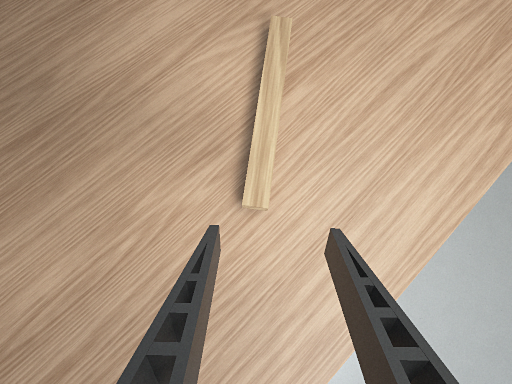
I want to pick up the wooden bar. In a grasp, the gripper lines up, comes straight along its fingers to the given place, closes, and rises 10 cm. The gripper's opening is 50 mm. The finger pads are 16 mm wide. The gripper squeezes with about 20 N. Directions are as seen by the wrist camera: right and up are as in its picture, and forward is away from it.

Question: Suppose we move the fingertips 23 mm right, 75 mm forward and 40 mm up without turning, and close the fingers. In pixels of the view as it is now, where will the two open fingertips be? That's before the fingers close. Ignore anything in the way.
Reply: [264, 169] and [327, 170]

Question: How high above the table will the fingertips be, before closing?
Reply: 8 mm

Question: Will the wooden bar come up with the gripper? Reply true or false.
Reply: false
